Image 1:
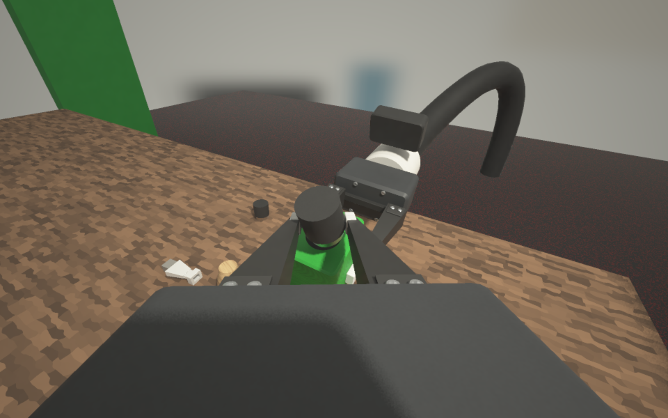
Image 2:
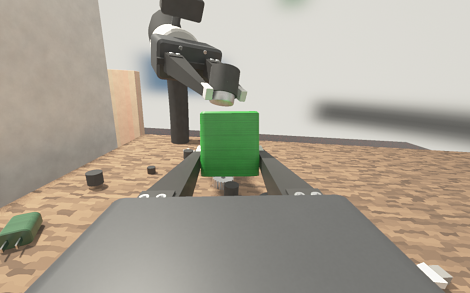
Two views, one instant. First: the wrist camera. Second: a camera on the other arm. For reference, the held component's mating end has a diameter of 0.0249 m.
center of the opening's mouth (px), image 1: (323, 234)
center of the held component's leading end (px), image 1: (327, 233)
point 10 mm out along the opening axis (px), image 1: (323, 226)
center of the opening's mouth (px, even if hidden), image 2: (227, 114)
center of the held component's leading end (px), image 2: (221, 103)
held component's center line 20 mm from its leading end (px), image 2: (224, 83)
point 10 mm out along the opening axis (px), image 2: (227, 104)
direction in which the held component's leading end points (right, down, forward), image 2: [-0.13, 0.99, -0.04]
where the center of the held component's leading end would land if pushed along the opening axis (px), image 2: (221, 115)
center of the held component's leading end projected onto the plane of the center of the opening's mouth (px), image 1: (327, 242)

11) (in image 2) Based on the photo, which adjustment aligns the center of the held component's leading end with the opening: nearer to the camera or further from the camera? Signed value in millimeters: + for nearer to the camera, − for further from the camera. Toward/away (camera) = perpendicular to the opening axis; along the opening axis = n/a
5

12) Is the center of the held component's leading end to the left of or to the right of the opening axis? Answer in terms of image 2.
left

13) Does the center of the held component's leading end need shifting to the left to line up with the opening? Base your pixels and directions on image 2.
no

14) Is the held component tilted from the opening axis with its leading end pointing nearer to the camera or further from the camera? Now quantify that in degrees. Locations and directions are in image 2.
5° nearer

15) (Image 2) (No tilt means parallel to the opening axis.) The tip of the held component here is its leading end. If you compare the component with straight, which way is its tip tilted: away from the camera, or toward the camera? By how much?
Toward the camera, 5 degrees

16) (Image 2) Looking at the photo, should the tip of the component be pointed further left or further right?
It should be pointed further right.
